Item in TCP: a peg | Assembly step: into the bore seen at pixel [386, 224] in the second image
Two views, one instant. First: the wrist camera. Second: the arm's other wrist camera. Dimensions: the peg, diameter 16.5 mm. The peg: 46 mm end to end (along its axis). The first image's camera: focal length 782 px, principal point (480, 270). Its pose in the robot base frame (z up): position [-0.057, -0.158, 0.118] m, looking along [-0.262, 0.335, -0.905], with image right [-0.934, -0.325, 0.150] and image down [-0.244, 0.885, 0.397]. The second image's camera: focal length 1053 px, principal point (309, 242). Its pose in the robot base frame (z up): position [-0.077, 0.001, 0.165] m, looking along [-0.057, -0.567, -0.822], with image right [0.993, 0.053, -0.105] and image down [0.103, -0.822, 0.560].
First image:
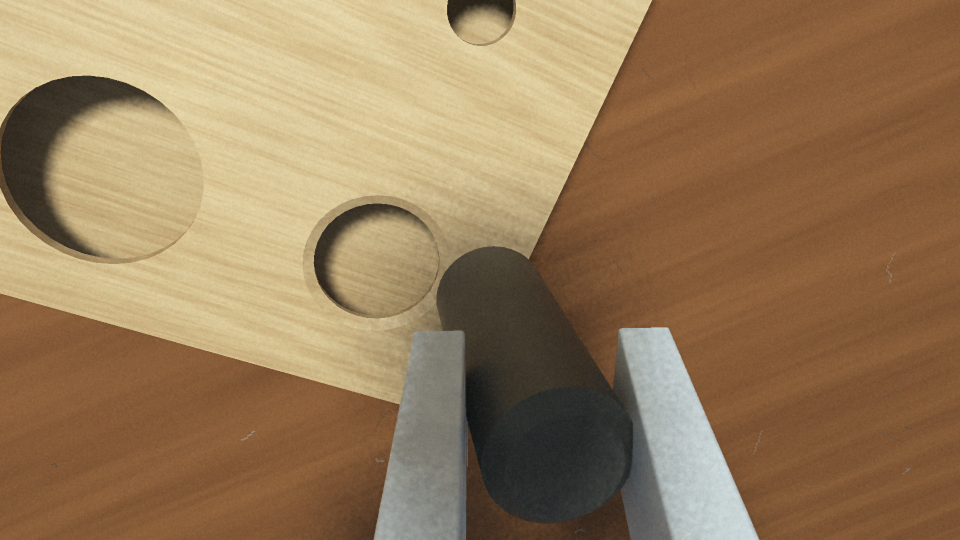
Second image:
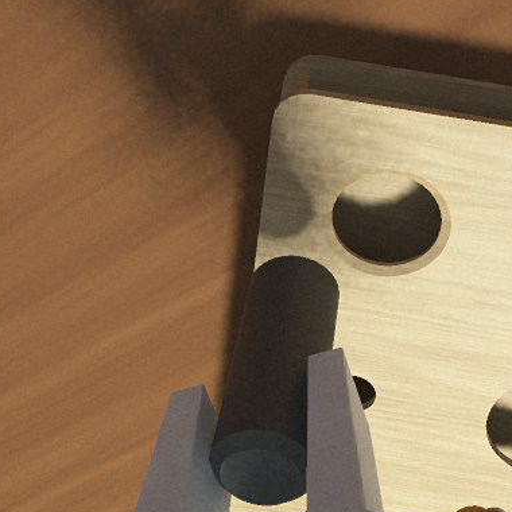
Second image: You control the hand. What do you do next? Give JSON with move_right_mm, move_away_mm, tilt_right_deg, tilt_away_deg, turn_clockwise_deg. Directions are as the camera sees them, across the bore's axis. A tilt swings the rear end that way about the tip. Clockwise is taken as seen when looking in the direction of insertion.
{"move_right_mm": 15.2, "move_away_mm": -6.6, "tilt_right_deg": 0, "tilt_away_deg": -2, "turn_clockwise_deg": 0}

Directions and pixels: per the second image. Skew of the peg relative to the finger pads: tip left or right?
Right
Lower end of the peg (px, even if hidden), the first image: (488, 292)
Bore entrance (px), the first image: (377, 265)
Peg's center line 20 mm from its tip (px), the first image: (513, 351)
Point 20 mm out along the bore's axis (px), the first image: (381, 319)
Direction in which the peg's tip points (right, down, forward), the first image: [-0.16, -0.36, 0.92]
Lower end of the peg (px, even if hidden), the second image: (295, 284)
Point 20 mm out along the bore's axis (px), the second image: (380, 286)
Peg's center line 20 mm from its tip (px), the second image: (282, 358)
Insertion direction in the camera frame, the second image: [0.11, -0.56, 0.82]
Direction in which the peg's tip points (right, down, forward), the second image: [0.10, -0.59, 0.80]
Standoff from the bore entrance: 14 mm
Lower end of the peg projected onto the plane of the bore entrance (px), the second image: (304, 241)
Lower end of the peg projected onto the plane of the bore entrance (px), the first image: (474, 256)

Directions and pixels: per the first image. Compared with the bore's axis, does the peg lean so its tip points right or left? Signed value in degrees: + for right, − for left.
-1

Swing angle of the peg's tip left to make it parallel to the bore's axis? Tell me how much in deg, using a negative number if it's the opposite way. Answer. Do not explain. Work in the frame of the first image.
-1

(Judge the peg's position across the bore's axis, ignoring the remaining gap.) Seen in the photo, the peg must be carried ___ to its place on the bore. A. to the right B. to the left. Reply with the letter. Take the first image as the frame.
B

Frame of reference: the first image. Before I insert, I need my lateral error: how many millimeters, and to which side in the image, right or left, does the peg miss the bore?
16 mm, right

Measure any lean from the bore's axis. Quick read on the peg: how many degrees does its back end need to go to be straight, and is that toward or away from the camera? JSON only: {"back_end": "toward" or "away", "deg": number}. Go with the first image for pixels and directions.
{"back_end": "away", "deg": 2}

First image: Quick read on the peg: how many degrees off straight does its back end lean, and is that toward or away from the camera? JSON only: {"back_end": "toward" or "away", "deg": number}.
{"back_end": "toward", "deg": 2}
